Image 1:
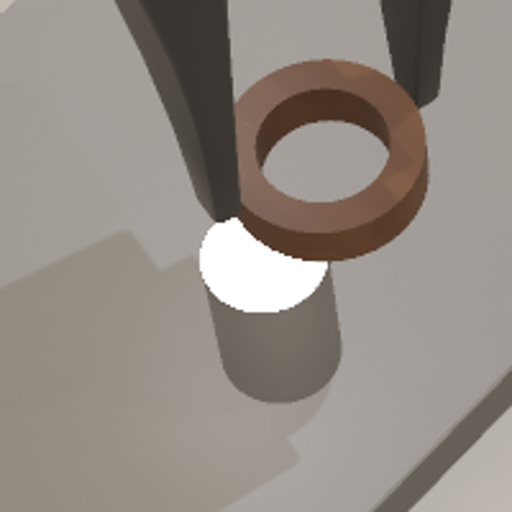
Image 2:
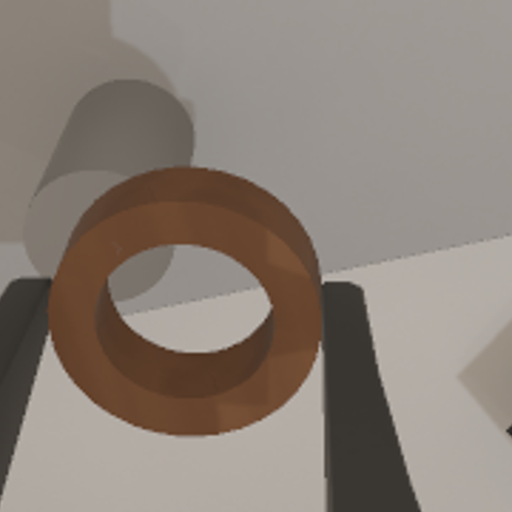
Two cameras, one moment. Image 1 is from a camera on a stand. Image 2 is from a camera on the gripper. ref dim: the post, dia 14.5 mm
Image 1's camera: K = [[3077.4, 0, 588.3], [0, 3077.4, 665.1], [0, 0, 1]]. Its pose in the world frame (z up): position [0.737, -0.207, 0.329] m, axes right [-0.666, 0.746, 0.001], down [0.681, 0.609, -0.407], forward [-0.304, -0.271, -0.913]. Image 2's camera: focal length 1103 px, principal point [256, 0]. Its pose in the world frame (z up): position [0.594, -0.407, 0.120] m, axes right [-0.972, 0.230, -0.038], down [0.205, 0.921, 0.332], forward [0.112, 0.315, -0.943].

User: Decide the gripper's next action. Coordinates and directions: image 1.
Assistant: Move the held washer 0.84 cm left and 0.45 cm toward the camera. Then push it straight on.
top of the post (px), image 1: [264, 257]
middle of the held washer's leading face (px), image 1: [327, 176]
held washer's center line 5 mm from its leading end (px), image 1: [323, 151]
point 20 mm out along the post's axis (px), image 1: [246, 158]
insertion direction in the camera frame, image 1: [0.00, 0.41, 0.91]
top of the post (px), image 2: [98, 238]
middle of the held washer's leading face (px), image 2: [191, 281]
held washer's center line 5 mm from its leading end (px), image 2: [185, 314]
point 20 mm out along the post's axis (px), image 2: [54, 376]
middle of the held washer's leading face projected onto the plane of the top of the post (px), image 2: [199, 235]
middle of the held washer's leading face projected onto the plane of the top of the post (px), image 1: [332, 212]
